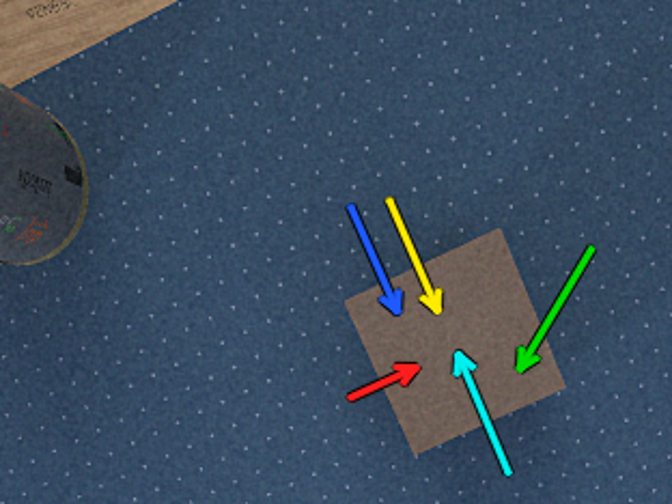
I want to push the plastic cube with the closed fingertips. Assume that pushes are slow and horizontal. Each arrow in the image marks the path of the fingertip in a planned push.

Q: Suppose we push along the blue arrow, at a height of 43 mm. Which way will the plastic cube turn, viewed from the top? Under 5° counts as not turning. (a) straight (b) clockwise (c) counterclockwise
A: c

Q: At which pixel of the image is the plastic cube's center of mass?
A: (455, 346)

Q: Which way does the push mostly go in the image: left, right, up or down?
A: down

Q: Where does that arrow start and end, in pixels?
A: From (350, 206) to (397, 311)
